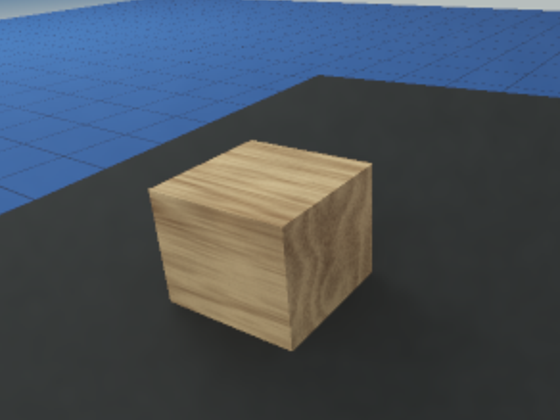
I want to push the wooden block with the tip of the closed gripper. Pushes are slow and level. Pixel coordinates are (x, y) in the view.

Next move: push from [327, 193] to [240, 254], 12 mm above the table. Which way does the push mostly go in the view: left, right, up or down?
left

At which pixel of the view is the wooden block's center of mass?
[269, 233]

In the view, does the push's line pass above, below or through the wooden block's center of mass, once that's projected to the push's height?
Above it

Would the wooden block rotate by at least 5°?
Yes
